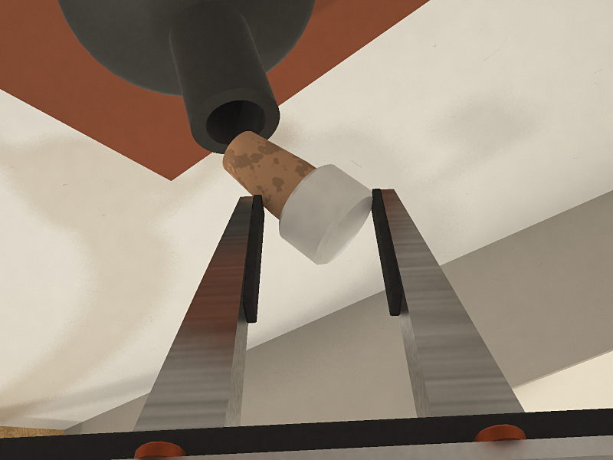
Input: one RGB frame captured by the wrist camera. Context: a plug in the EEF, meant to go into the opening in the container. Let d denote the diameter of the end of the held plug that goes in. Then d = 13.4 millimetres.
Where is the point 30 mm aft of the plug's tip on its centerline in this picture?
(345, 228)
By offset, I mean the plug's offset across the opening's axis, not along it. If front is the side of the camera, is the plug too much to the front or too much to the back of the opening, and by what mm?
Too much to the back, 1.0 mm.
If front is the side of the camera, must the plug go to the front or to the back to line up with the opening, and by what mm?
To the front, 1.0 mm.
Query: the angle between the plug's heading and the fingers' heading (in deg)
51°
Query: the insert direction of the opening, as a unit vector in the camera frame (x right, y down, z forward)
[-0.30, -0.82, 0.49]
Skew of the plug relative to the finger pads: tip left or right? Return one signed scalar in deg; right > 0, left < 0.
-47
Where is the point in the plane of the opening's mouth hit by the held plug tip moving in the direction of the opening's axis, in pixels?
(232, 128)
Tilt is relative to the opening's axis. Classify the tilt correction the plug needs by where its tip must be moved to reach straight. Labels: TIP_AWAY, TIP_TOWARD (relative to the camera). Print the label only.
TIP_AWAY
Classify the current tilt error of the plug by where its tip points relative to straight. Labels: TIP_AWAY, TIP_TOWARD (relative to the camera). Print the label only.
TIP_TOWARD
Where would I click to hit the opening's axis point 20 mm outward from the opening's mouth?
(257, 192)
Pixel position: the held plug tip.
(239, 151)
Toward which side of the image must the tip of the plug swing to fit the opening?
Right
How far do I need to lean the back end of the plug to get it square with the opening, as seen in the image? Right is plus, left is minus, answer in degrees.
-32°
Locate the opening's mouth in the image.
(236, 123)
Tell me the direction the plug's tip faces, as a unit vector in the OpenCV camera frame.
[-0.76, -0.57, 0.30]
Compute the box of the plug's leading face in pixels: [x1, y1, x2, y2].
[222, 131, 255, 171]
